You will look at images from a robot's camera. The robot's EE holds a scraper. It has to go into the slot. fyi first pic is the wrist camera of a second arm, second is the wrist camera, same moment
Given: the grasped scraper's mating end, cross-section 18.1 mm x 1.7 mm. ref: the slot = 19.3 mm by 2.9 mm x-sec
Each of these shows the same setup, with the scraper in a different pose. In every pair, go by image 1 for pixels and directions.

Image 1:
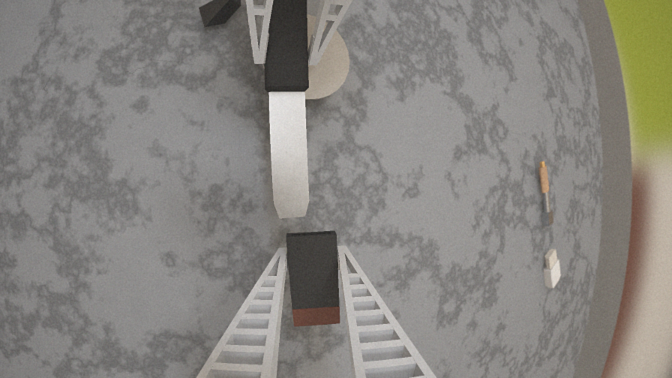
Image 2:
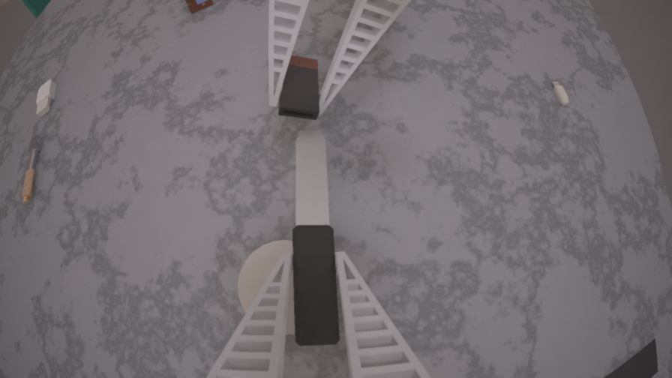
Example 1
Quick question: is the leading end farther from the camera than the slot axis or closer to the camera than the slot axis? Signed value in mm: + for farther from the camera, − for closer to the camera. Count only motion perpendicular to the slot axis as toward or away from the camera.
+6.2

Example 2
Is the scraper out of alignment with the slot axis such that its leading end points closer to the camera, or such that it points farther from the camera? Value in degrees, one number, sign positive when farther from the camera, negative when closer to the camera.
0

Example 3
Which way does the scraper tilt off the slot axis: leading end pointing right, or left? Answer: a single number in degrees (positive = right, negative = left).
0

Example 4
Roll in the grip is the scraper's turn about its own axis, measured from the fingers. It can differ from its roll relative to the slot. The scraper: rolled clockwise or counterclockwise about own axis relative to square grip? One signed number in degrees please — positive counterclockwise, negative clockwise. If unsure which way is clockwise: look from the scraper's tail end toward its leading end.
-5

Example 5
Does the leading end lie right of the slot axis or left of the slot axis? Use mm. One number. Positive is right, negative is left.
-8.9
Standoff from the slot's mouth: 7.6 mm

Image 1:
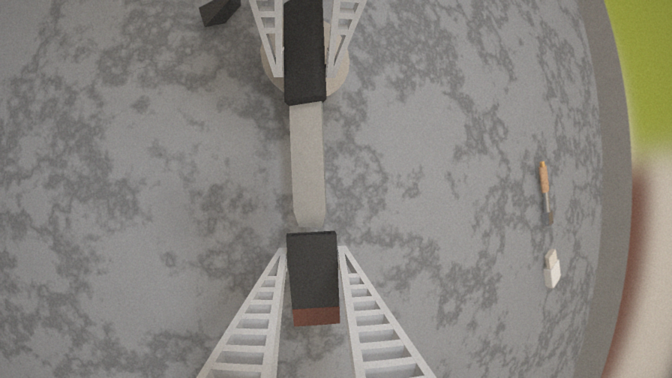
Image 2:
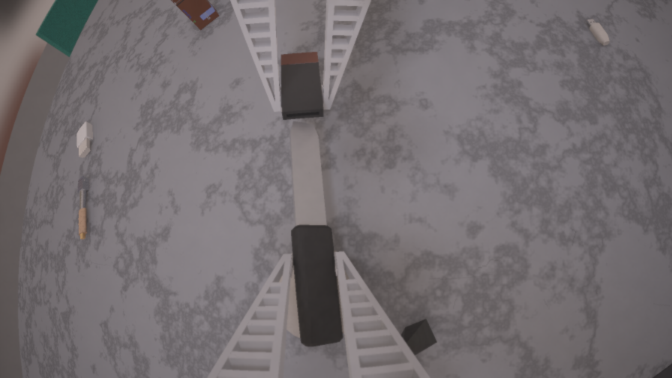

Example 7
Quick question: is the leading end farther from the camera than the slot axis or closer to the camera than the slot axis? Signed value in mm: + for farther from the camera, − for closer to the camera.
+6.0

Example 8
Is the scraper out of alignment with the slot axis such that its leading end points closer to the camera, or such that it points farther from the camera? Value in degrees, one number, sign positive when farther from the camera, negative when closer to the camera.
-4

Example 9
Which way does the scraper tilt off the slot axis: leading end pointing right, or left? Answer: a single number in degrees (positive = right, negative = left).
0

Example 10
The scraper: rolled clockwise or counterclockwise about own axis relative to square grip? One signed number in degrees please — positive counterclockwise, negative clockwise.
-28

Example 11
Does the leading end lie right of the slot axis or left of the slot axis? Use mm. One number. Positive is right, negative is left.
+0.1
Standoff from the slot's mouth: 2.1 mm
